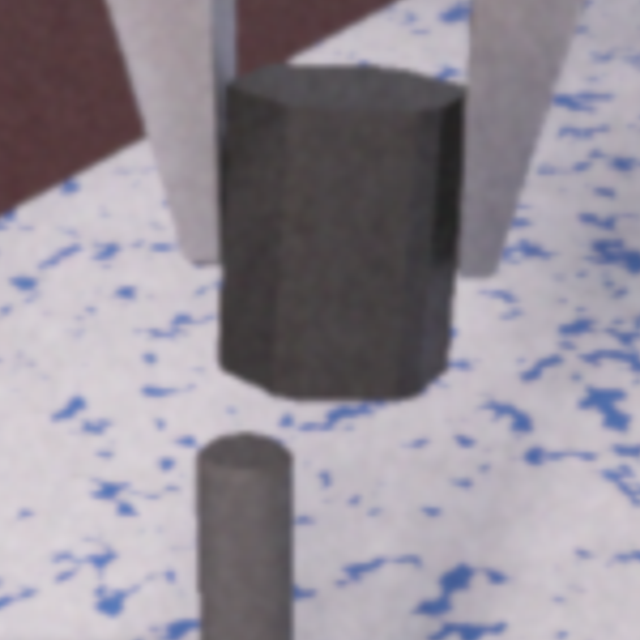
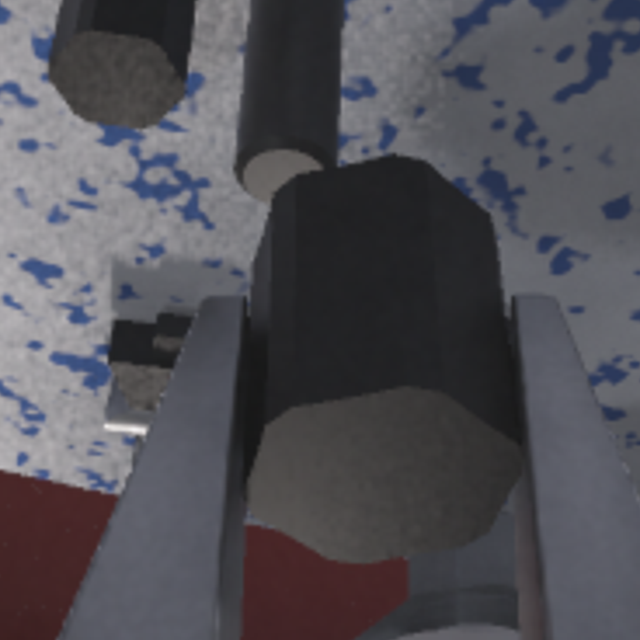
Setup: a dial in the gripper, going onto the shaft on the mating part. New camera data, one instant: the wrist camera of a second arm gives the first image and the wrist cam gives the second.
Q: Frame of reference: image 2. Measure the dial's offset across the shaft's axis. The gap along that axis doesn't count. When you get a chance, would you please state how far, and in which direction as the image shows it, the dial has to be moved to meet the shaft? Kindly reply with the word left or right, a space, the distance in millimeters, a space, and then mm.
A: left 7.4 mm
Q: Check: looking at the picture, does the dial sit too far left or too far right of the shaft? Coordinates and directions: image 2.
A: Too far right
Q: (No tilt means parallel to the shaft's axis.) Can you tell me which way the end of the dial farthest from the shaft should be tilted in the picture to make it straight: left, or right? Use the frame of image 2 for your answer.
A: Left
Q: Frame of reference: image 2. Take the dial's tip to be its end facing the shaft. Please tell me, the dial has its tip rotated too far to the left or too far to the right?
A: Too far to the left.
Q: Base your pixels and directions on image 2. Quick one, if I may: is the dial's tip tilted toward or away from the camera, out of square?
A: Away
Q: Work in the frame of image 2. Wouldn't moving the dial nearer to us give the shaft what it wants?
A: No
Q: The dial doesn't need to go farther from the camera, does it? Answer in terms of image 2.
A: Yes, it does.
